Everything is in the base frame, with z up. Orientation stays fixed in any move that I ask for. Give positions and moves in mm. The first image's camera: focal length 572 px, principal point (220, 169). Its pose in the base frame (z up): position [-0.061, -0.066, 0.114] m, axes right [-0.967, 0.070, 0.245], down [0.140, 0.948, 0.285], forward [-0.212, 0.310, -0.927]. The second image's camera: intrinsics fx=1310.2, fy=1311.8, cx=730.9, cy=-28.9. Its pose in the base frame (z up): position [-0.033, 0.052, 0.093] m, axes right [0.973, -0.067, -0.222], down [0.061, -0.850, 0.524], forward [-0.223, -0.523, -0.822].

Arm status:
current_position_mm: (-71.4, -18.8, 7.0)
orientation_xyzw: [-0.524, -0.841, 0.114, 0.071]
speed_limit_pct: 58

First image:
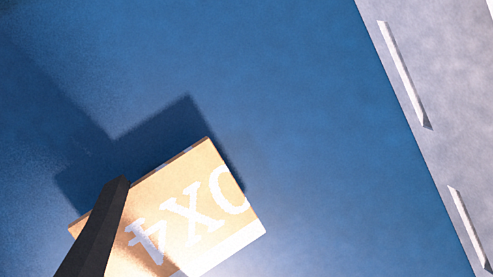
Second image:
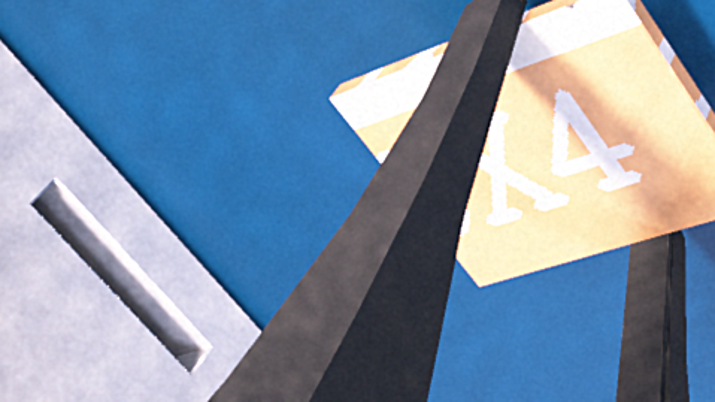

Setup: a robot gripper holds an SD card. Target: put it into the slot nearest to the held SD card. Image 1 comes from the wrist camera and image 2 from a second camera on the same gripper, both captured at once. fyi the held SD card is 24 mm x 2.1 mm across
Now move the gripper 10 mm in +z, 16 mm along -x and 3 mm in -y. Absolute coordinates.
(-87.4, -21.8, 17.0)

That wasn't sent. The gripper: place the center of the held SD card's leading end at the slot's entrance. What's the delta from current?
(-37.3, -17.8, -0.4)
